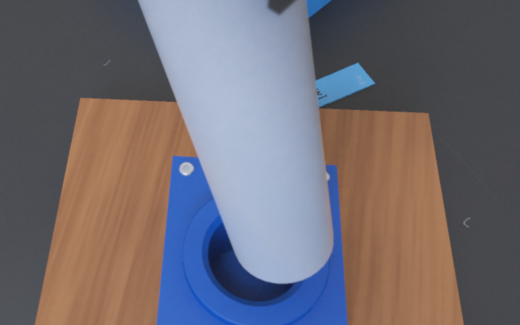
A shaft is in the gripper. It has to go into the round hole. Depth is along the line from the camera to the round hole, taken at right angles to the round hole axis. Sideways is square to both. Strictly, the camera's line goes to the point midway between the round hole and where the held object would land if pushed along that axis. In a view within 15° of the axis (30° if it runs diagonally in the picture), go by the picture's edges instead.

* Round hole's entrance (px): (254, 253)
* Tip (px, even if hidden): (282, 241)
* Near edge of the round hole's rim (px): (239, 296)
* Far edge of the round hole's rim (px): (269, 213)
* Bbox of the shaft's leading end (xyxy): [241, 206, 326, 279]
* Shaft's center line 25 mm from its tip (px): (270, 193)
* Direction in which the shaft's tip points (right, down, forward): [0.32, 0.63, 0.71]
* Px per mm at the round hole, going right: 3.3
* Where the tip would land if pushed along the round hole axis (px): (277, 255)

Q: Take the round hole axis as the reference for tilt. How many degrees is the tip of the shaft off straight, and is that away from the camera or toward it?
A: 5.1°, toward the camera

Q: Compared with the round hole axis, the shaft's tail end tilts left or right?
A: Left
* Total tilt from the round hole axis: 17.5°
